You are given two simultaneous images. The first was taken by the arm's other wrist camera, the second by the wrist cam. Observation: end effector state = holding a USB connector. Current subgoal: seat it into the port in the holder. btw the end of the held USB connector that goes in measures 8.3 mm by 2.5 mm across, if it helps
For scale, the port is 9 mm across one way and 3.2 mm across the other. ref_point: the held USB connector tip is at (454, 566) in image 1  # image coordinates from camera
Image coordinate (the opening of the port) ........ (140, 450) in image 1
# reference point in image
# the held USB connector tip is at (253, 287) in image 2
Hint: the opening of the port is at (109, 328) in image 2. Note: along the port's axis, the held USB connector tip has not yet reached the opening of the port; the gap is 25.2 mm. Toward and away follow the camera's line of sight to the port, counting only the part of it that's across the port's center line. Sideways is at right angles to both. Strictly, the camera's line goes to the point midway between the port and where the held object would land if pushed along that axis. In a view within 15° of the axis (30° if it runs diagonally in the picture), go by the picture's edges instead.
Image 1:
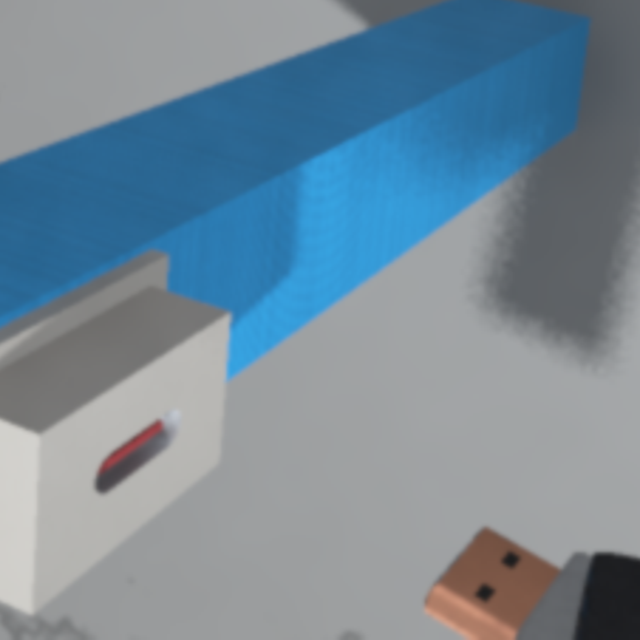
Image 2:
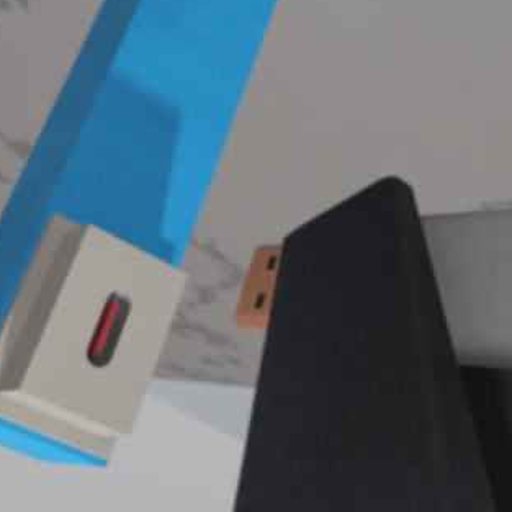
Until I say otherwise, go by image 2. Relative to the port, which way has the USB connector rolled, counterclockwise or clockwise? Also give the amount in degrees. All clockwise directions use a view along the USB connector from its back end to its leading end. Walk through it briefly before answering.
Across its leading end, its midline runs from (239, 329) to (265, 246)
Matched to the port, that would run from (238, 328) to (267, 247)
So it's rolled about 3° counterclockwise
Answer: Counterclockwise, 3°
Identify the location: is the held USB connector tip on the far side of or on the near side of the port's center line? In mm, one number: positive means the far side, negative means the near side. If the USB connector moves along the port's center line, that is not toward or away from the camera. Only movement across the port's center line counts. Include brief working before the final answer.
Image 2: leading end at (253, 287), port at (109, 328)
Image 1: leading end at (454, 566), port at (140, 450)
Let g be the gap along the axis, d the offset away from image 2's camera, and s the offset downward in image 2
s ≈ -1.2 mm
In image 2 it looks 13.6 mm out along the axis: 0.41 g + 0.91 d + 0.01 s = 13.6
In image 1 it looks 23.4 mm out along the axis: 0.85 g + 0.51 d - 0.14 s = 23.4
Solving: g = 25.2 mm, d = 3.6 mm
Answer: 3.6
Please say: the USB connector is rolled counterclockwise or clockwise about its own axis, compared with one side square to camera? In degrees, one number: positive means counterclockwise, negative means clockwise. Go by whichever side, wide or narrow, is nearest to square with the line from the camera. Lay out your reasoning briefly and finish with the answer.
Across its leading end, its midline runs from (239, 329) to (265, 246)
Square to the camera, that would run from (252, 332) to (253, 243)
So it's rolled about 22° clockwise
Answer: -22
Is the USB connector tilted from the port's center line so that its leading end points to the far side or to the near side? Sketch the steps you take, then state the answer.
Leading end at (253, 287)
20 mm back along its center line: (413, 287)
If it were straight, that would be at (392, 257)
The difference has a component of 17.3 px to the far side
At about 9.69 px/mm, that's 17.3 / 9.69 = 1.8 mm
Its back end leans asin(1.8 / 20) = 5° that way, so its leading end points to the near side
Answer: Near side
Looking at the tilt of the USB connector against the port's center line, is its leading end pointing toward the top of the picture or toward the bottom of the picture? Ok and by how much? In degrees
Up, 7°
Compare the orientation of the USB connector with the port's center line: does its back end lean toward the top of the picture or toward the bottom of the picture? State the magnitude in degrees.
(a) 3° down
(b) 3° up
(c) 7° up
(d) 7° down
d
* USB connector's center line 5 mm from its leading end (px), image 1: (514, 602)
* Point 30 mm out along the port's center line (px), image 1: (501, 588)
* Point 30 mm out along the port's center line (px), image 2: (251, 301)
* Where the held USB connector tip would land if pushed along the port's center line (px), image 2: (135, 311)
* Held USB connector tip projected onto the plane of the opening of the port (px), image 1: (166, 456)
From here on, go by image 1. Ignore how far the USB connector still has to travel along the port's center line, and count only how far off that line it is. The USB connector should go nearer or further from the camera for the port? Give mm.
Nearer, 3.7 mm.
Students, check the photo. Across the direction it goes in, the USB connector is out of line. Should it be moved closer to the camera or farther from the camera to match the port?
Closer
